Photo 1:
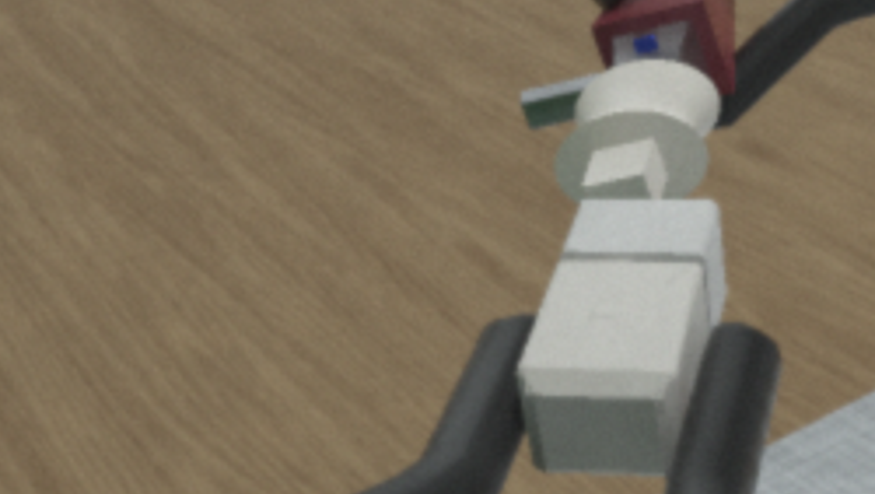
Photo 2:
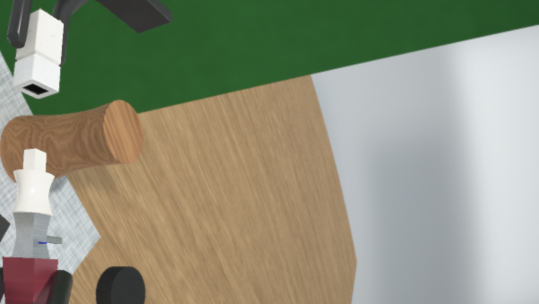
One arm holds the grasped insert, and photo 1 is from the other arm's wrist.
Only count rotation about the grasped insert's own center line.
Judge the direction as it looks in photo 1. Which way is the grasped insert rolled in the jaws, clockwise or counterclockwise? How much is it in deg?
21.0 deg clockwise

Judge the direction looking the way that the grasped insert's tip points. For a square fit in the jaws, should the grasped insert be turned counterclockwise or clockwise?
clockwise

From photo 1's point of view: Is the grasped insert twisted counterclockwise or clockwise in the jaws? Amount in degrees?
21.0 deg clockwise

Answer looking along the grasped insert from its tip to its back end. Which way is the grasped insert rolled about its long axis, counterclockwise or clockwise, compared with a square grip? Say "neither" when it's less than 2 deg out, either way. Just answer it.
clockwise
